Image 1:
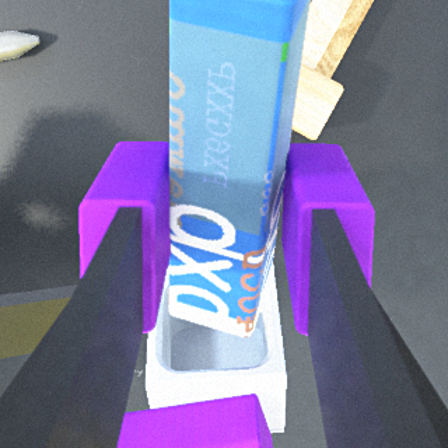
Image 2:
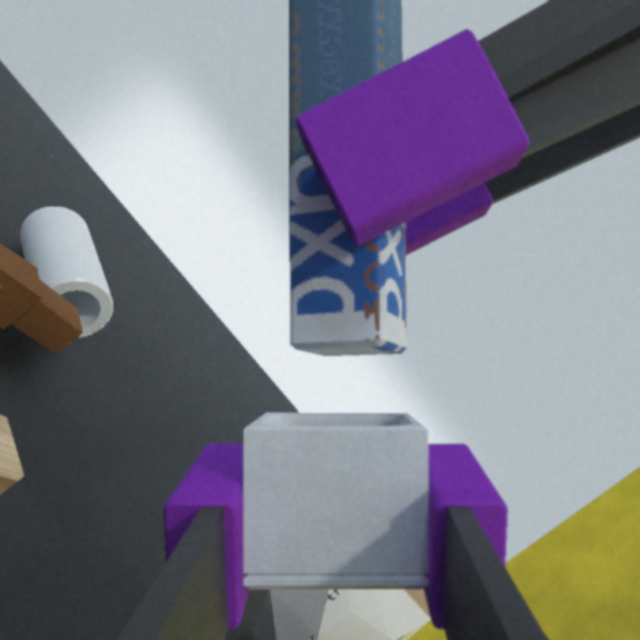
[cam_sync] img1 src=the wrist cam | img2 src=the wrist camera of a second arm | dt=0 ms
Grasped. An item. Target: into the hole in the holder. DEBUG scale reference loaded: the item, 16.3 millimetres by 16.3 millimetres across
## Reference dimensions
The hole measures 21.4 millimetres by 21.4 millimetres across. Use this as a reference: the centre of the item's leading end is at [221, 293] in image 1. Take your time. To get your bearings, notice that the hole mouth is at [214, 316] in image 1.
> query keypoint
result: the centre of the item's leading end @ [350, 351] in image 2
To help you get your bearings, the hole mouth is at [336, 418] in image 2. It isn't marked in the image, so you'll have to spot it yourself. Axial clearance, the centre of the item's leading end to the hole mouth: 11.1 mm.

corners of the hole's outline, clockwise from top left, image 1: [163, 275], [261, 269], [270, 362], [160, 369]
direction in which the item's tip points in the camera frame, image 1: [-0.06, 0.80, 0.59]
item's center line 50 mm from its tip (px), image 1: [237, 89]
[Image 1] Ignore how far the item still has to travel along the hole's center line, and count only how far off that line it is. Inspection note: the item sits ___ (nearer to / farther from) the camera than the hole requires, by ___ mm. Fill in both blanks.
Nearer to, 2.4 mm
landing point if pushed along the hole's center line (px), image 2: [350, 417]
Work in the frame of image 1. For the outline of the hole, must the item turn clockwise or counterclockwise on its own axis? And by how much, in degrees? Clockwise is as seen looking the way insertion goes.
counterclockwise, 19.6°
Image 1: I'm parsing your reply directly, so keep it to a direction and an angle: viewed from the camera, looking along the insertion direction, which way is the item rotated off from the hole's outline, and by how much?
clockwise 19.6°
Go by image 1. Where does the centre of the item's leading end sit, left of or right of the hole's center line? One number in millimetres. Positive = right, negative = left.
1.8
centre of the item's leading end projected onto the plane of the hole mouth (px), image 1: [223, 325]
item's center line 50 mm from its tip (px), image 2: [347, 66]
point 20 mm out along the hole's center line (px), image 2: [336, 298]
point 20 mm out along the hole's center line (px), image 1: [209, 254]
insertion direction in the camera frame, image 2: [0.00, 1.00, 0.01]
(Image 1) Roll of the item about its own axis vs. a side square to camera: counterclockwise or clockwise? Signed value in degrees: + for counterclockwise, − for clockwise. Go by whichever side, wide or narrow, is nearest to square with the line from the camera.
-13.7
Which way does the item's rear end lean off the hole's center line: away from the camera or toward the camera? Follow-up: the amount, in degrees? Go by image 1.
away, 0.3°
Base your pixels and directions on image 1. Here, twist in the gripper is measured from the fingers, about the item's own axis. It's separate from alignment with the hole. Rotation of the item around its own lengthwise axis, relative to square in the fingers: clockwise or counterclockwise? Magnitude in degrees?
clockwise, 16.2°
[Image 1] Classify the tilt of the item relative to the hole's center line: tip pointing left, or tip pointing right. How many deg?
left, 4.9°
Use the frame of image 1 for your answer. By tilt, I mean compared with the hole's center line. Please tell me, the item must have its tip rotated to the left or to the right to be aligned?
To the right.
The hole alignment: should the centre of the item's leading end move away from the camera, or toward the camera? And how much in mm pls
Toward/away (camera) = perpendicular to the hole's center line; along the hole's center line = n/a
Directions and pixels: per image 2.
toward, 1.9 mm
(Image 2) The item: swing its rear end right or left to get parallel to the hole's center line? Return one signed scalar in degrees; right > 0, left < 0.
0.4
